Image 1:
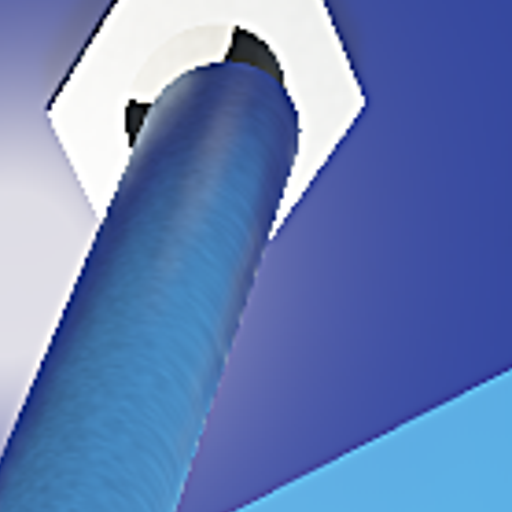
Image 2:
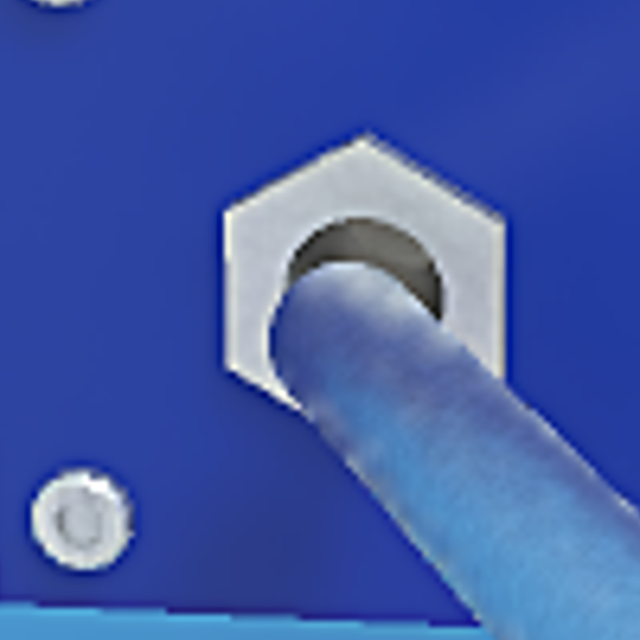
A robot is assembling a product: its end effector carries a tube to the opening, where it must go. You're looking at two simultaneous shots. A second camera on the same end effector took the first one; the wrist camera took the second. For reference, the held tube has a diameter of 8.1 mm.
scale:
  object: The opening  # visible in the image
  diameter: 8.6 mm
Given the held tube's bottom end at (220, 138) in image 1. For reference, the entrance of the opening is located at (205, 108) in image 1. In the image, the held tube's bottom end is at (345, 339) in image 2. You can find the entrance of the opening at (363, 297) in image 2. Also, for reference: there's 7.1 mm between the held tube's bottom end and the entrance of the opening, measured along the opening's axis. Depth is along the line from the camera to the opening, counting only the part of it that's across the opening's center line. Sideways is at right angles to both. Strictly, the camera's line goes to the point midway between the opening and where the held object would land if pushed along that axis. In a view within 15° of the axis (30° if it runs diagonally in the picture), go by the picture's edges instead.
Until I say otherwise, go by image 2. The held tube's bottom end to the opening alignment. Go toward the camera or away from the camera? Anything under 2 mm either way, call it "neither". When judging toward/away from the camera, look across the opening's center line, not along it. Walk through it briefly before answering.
Image 2: tip at (345, 339), opening at (363, 297)
Image 1: tip at (220, 138), opening at (205, 108)
Let g be the gap along the axis, d the offset away from image 2's camera, and s the offset to the right in image 2
s ≈ 0.1 mm
In image 2 it looks 2.4 mm out along the axis: 0.32 g + 0.95 d = 2.4
In image 1 it looks 1.7 mm out along the axis: 0.26 g - 0.85 d - 0.45 s = 1.7
Solving: g = 7.1 mm, d = 0.1 mm
Answer: neither
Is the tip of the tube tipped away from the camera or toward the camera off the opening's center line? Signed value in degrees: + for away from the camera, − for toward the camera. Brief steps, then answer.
Tip at (345, 339)
30 mm back along its center line: (491, 495)
If it were straight, that would be at (252, 539)
The difference has a component of 126.1 px toward the camera
At about 20.71 px/mm, that's 126.1 / 20.71 = 6.1 mm
Its back end leans asin(6.1 / 30) = 12° that way, so its tip points away from the camera
Answer: +12
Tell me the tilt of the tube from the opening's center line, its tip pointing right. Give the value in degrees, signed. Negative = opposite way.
-17
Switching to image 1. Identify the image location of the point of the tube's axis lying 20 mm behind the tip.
(142, 340)
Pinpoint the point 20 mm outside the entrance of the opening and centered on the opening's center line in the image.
(257, 206)
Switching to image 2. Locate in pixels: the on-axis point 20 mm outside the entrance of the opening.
(308, 416)
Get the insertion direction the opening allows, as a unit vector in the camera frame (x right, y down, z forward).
[0.04, -0.44, 0.90]
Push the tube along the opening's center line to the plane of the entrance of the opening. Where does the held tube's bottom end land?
(364, 299)
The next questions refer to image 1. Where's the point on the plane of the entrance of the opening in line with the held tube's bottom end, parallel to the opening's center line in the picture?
(203, 106)
